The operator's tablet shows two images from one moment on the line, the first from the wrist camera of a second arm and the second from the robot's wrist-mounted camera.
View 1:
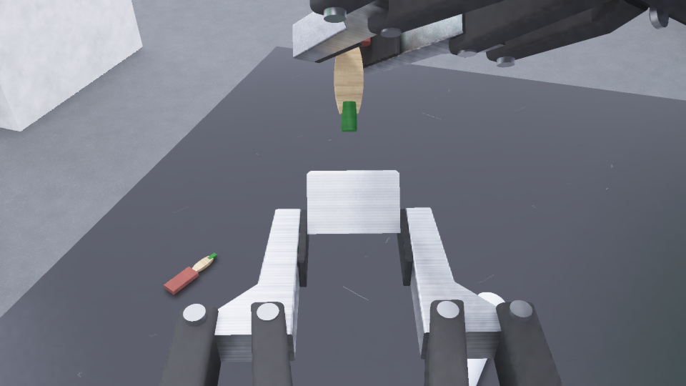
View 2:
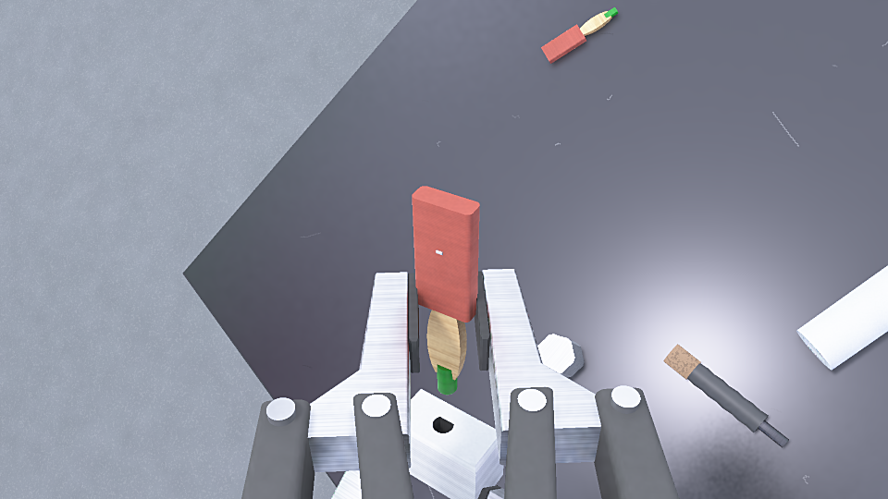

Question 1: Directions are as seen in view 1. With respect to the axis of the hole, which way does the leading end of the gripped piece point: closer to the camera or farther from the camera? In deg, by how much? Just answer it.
0 degrees
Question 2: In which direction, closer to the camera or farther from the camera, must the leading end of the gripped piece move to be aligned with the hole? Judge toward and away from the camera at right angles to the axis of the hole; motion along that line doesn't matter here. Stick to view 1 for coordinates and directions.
Closer
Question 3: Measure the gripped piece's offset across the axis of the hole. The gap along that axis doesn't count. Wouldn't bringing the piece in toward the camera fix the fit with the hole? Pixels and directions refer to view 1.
Yes
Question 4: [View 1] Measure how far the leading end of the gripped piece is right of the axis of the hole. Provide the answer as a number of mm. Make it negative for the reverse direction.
0
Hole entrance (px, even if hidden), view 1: [348, 172]
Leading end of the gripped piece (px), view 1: [349, 131]
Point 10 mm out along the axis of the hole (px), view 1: [348, 135]
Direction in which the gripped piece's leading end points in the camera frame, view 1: [0.01, 1.00, -0.07]
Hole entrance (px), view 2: [443, 424]
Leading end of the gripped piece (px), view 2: [447, 387]
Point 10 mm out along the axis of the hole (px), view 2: [442, 395]
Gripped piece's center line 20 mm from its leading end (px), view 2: [446, 321]
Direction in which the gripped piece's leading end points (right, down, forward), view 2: [0.01, 0.78, 0.62]
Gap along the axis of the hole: 11 mm
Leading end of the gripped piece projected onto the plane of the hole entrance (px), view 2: [447, 421]
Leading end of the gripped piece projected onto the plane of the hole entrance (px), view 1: [349, 173]
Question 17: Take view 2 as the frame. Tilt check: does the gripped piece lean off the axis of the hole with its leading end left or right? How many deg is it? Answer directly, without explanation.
0 degrees
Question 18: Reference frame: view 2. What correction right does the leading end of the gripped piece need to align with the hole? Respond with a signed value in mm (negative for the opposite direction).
-1
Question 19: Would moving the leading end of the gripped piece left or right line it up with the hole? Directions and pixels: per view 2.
Left
